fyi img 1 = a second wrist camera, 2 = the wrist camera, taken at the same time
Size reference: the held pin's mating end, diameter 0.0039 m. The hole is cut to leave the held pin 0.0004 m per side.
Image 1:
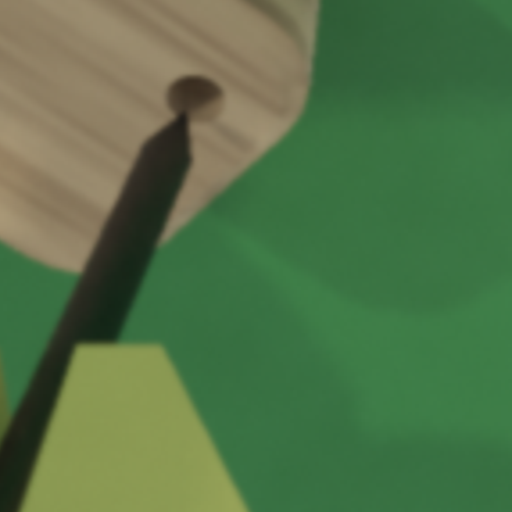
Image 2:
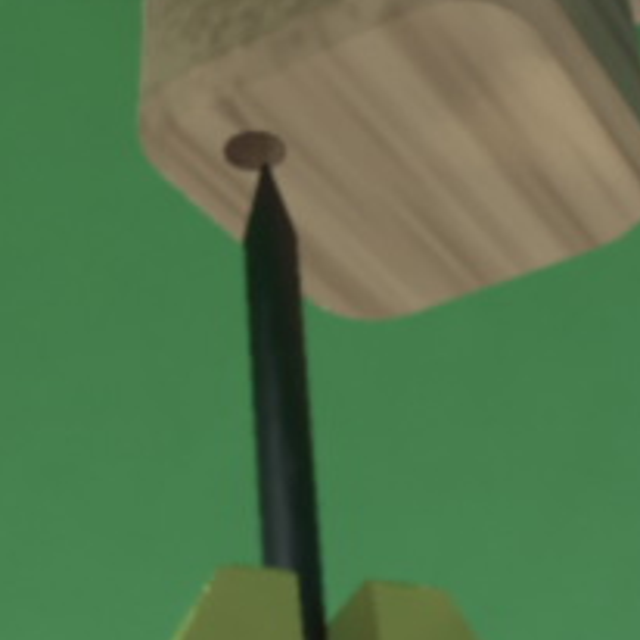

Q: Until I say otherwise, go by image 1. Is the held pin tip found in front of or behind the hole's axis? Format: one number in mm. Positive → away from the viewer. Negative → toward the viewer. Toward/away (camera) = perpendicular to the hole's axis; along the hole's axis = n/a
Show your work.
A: Image 1: tip at (184, 114), hole at (195, 99)
Image 2: tip at (265, 165), hole at (254, 151)
Let g be the gap along the axis, d the offset away from image 1's camera, and s the offset to the right in image 1
s ≈ -0.6 mm
In image 1 it looks 1.3 mm out along the axis: 0.64 g + 0.77 d = 1.3
In image 2 it looks 1.0 mm out along the axis: 0.77 g - 0.56 d - 0.31 s = 1.0
Solving: g = 1.4 mm, d = 0.5 mm
So: 0.5

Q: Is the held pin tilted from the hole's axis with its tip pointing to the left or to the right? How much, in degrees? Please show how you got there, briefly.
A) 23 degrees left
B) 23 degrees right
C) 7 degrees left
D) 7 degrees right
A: Tip at (184, 114)
30 mm back along its center line: (67, 377)
If it were straight, that would be at (116, 433)
The difference has a component of 58.9 px to the left
At about 16.95 px/mm, that's 58.9 / 16.95 = 3.5 mm
Its back end leans asin(3.5 / 30) = 7° that way, so its tip points to the right
So: D

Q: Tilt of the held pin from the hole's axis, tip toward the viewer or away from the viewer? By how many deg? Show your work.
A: If it were straight, the held pin would be seen about 40° from end-on
It's seen about 34° from end-on
Its back end leans 40 - 34 = 6° toward the viewer, so its tip points away from the viewer
So: away, 6 degrees
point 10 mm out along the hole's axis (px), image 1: (177, 188)
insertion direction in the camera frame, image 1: [0.04, -0.55, 0.83]
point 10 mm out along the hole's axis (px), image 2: (256, 265)
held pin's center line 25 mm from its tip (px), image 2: (287, 502)
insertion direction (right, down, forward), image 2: [-0.03, -0.83, 0.55]
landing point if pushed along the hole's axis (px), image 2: (265, 149)
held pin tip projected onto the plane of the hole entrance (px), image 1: (187, 102)
